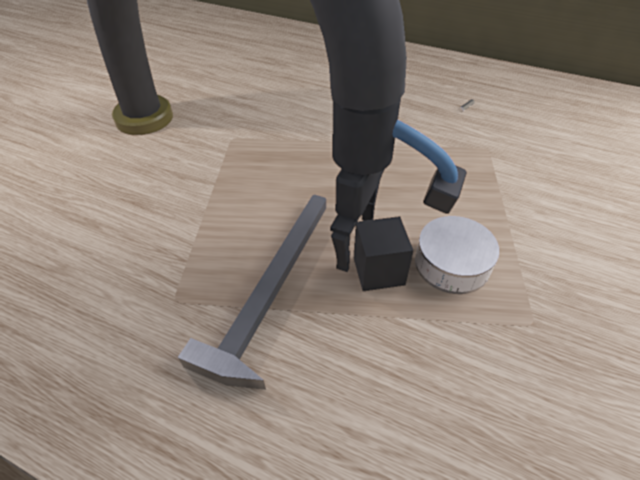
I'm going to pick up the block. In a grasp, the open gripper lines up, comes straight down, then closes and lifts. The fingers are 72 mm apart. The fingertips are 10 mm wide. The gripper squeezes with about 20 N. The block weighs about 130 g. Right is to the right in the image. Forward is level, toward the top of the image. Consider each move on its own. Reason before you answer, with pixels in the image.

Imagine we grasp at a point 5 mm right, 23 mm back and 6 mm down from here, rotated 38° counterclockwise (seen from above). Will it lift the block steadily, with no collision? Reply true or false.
Open fingertips: [351, 238] and [372, 288]
Their height above the table: 22 mm
Way in: clear.
The fingers overlap it by 39 mm from their tips.
Width at the pads: 49 mm
Once gripped, the pads press on it head-on.
Weight: about 130 g
Center of mass: [381, 254], 23 mm horizontally from the middle of where it's gripped
The pads can hold that.
Answer: true

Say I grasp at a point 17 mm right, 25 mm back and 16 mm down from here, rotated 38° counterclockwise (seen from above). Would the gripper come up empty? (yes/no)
Open fingertips: [361, 246] and [382, 296]
Their height above the table: 11 mm
Way in: clear.
The fingers overlap it by 50 mm from their tips.
Width at the pads: 48 mm
Once gripped, the pads press on it head-on.
Weight: about 130 g
Center of mass: [381, 254], 12 mm horizontally from the middle of where it's gripped
The pads can hold that.
Answer: no

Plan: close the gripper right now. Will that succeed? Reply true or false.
Open fingertips: [343, 266] and [366, 221]
Their height above the table: 27 mm
Way in: clear.
The fingers overlap it by 33 mm from their tips.
They meet a corner or a slope.
That's too steep for friction to hold.
Answer: false

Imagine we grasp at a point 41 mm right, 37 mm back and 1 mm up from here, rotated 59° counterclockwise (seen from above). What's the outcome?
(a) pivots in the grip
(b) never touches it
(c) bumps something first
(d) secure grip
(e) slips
Open fingertips: [374, 247] and [419, 291]
Their height above the table: 29 mm
Way in: a finger hits the block at [368, 227].
Answer: c

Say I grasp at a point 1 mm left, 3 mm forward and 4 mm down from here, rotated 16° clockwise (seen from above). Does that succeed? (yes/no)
Open fingertips: [334, 262] and [372, 225]
Their height above the table: 24 mm
Way in: clear.
The fingers overlap it by 37 mm from their tips.
They only catch its edge, so the first finger pushes it aside.
Answer: no

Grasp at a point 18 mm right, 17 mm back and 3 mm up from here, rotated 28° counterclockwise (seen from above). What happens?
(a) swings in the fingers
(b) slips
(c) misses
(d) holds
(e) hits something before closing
Open fingertips: [367, 229] and [378, 280]
Their height above the table: 30 mm
Way in: clear.
The fingers overlap it by 31 mm from their tips.
Width at the pads: 49 mm
Once gripped, the pads press on it head-on.
Weight: about 130 g
Center of mass: [381, 254], 9 mm horizontally from the middle of where it's gripped
The pads can hold that.
Answer: d
